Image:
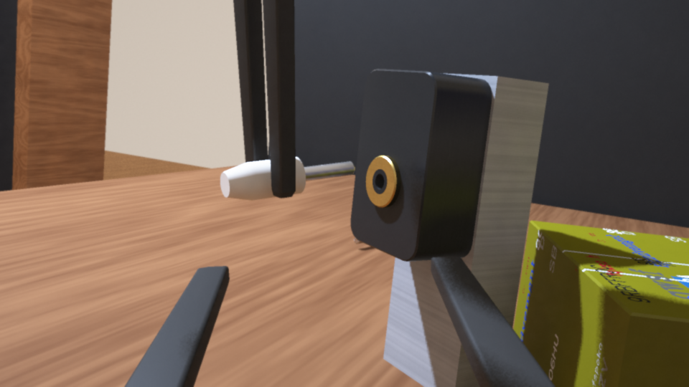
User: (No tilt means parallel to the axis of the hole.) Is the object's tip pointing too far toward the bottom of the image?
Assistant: No

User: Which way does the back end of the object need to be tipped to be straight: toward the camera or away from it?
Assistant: The back end needs to be tipped toward the camera.

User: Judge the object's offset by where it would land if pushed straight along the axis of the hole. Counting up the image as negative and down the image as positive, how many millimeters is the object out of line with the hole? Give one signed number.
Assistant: -3.8 mm
